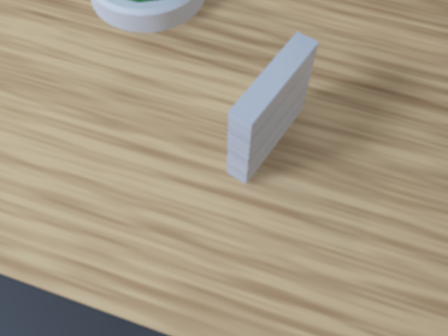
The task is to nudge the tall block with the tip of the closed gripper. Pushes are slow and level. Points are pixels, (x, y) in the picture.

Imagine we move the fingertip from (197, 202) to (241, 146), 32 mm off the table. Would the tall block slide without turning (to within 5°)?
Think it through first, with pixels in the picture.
In the picture, it goes mostly up.
The center of mass is at (270, 110).
The push's line passes through the center of mass.
Pushing up, through the center of mass, slides it with almost no turn.
Answer: Yes.
